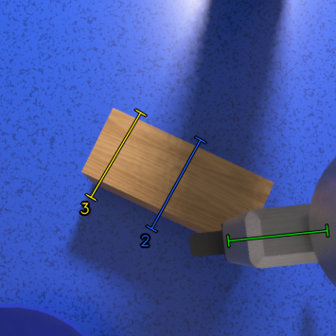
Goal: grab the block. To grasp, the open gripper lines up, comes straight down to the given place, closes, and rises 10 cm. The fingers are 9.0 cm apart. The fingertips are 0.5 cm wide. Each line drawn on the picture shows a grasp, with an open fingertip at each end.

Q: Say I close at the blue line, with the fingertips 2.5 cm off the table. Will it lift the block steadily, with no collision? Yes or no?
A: Yes
